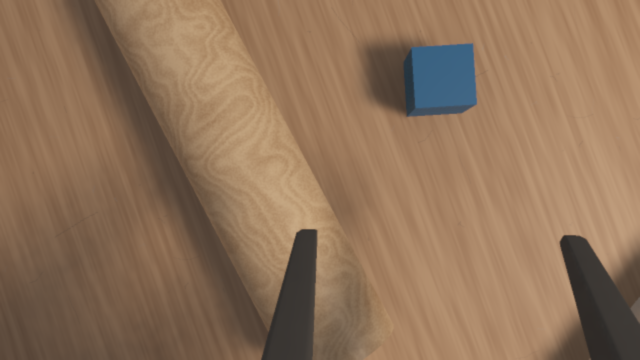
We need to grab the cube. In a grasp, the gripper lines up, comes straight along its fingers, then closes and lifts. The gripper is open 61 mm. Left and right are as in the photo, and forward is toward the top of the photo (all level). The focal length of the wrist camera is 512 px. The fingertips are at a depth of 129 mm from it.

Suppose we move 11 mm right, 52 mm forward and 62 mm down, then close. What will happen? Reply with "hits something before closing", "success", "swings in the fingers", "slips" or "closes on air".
success

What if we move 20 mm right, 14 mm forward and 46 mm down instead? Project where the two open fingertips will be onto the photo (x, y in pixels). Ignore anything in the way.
(379, 180) and (559, 183)

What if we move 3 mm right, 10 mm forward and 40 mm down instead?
(330, 193) and (516, 197)
